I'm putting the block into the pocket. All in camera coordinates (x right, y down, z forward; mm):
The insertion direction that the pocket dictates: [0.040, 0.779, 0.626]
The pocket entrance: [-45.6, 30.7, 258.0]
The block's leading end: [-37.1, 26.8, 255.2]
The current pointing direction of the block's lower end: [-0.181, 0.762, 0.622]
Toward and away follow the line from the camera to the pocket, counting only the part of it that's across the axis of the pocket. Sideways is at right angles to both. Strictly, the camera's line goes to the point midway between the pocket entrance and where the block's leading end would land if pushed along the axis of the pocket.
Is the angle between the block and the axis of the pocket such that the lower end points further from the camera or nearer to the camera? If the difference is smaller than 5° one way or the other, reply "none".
none
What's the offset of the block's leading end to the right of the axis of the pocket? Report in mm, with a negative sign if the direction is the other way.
+8
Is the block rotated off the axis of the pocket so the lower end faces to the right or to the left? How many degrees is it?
left, 12.2°
